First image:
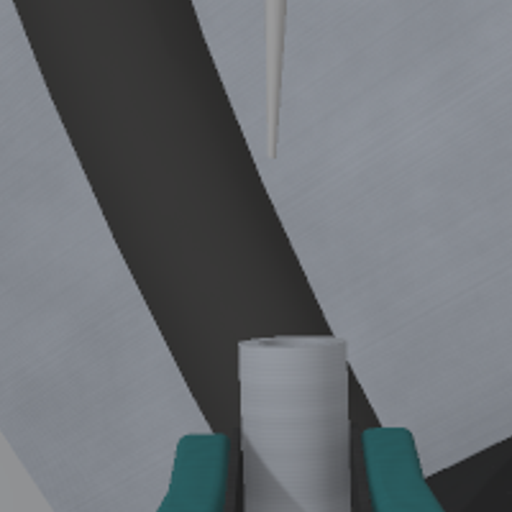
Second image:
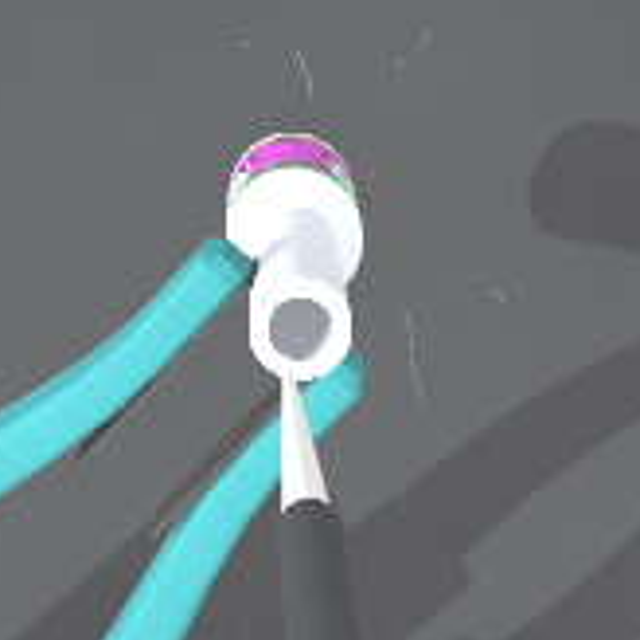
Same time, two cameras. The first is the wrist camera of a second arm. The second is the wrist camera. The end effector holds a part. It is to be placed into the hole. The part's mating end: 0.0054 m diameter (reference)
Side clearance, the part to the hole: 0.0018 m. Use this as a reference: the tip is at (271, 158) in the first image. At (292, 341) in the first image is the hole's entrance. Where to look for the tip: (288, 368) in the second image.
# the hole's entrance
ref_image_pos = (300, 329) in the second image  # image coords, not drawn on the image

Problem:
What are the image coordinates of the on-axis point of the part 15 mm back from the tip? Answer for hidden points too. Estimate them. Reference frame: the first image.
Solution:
(275, 35)

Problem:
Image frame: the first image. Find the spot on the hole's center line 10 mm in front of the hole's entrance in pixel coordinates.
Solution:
(290, 264)

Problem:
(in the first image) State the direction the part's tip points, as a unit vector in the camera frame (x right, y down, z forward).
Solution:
[-0.04, 0.99, 0.16]

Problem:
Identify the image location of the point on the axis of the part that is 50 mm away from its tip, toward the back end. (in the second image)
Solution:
(307, 521)

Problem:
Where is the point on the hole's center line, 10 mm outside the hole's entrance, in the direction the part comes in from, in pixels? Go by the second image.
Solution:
(301, 347)

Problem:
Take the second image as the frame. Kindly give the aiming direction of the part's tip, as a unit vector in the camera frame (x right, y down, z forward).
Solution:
[-0.09, -0.42, 0.90]

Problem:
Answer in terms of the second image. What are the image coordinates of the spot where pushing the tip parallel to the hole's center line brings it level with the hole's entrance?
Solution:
(286, 323)

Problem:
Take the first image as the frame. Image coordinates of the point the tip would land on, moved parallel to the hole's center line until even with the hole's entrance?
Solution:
(277, 342)

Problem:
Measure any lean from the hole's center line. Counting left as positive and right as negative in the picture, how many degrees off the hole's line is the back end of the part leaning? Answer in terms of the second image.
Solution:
-2°

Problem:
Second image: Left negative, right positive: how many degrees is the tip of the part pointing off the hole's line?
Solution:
-2°

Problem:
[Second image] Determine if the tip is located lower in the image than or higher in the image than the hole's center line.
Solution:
higher

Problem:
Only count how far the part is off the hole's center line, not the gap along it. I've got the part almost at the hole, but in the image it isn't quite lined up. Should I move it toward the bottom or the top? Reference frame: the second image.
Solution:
bottom

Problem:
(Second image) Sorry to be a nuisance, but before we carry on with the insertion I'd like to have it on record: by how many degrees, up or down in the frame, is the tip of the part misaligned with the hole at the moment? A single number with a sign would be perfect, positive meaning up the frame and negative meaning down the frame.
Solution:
+3°

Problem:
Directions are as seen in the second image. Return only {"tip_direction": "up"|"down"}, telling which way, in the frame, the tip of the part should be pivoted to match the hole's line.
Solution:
{"tip_direction": "down"}
